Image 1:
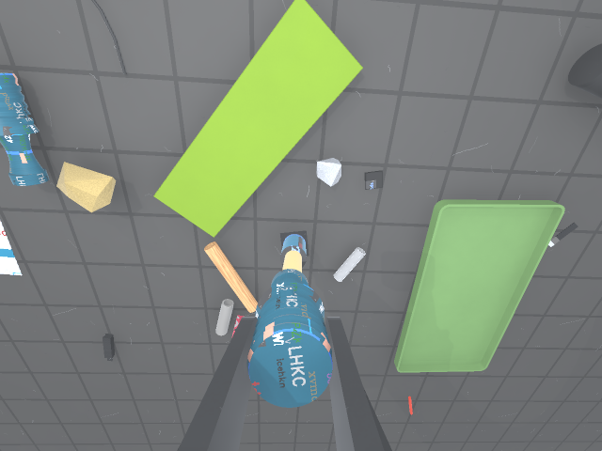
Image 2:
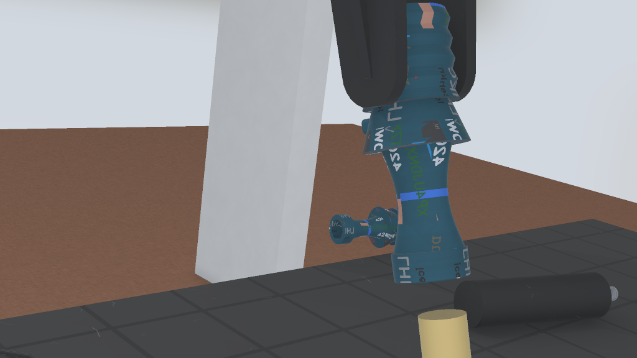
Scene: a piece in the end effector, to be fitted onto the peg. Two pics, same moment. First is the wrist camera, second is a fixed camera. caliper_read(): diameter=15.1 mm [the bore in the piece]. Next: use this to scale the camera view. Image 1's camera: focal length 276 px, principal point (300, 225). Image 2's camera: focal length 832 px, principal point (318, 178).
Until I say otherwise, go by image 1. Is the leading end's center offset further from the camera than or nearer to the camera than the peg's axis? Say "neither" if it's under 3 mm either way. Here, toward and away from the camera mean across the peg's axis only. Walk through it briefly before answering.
Image 1: leading end at (289, 286), peg at (291, 282)
Image 2: leading end at (432, 278), peg at (442, 314)
Let g be the gap along the axis, d the offset away from image 1's camera, and s the offset to the right in image 1
s ≈ -0.6 mm
In image 1 it looks 2.4 mm out along the axis: 0.37 g + 0.93 d = 2.4
In image 2 it looks 10.7 mm out along the axis: 0.98 g - 0.14 d + 0.15 s = 10.7
Solving: g = 10.8 mm, d = -1.7 mm
Final answer: neither
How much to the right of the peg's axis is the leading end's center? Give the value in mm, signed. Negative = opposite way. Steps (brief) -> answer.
Leading end at (289, 286), peg at (291, 282)
Gap along the axis ≈ 10.8 mm
Pushed straight on, it lands at (290, 279)
Its miss has a component of 0.9 px to the left
Scale that way ≈ 1.55 px/mm
Offset = 0.9 / 1.55 = 0.6 mm
Final answer: -0.6
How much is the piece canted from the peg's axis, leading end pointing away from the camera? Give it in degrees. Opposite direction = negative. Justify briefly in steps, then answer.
Leading end at (289, 286)
50 mm back along its center line: (290, 326)
If it were straight, that would be at (285, 332)
The difference has a component of 6.2 px nearer to the camera
At about 2.14 px/mm, that's 6.2 / 2.14 = 2.9 mm
Its rear end leans asin(2.9 / 50) = 3° that way, so its leading end points further from the camera
Final answer: +3
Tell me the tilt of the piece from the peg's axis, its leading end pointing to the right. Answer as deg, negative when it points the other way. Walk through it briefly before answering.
Leading end at (289, 286)
50 mm back along its center line: (290, 326)
If it were straight, that would be at (285, 332)
The difference has a component of 4.5 px to the right
At about 2.34 px/mm, that's 4.5 / 2.34 = 1.9 mm
Its rear end leans asin(1.9 / 50) = 2° that way, so its leading end points to the left
Final answer: -2
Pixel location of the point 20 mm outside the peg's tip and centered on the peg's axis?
(289, 295)
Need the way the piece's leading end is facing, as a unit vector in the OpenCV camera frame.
[-0.04, -0.12, 0.99]
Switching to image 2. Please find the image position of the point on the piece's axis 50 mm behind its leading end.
(411, 110)
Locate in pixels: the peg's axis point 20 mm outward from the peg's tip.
(434, 247)
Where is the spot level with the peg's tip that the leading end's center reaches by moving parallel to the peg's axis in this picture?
(436, 314)
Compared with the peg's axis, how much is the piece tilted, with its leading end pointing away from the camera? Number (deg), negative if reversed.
-4
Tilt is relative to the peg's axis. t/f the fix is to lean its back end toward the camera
true
